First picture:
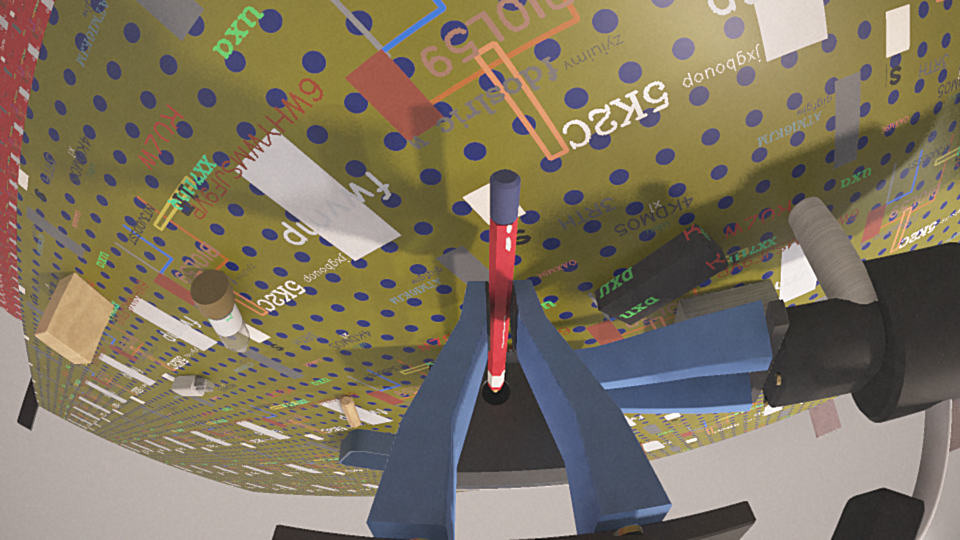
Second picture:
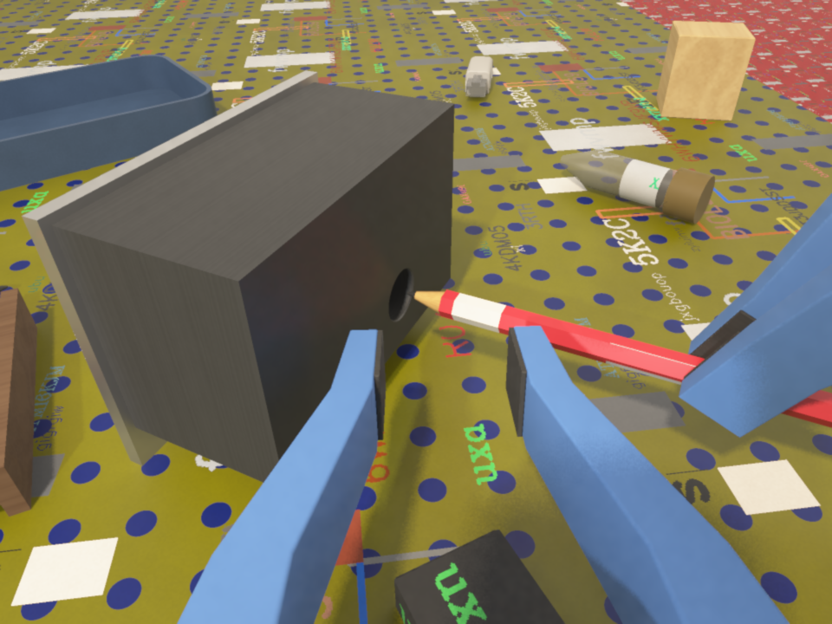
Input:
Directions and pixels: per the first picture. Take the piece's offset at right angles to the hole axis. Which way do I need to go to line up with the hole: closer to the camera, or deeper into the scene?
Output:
Deeper into the scene.
